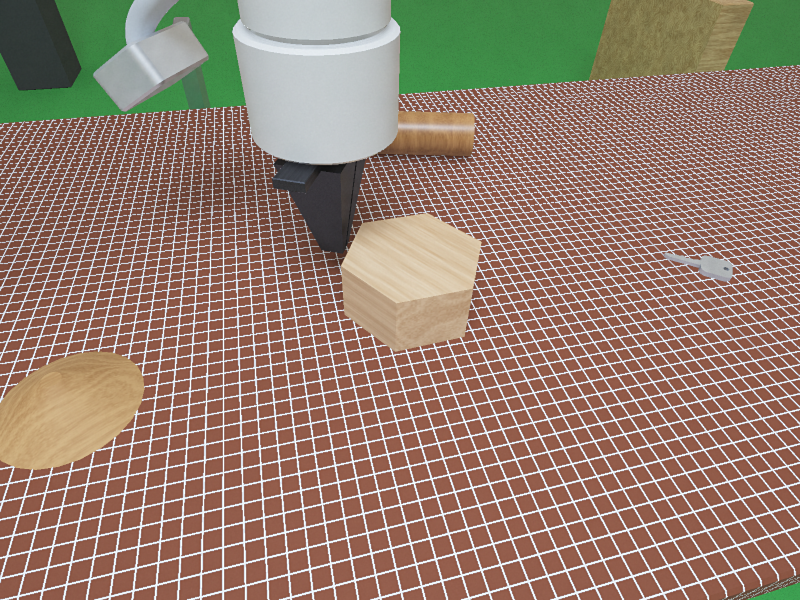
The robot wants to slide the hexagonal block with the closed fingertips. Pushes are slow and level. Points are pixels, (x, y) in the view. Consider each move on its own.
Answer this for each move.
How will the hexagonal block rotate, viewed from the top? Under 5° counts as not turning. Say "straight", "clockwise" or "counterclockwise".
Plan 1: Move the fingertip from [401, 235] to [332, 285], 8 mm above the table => counterclockwise
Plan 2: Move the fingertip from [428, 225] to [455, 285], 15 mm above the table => clockwise
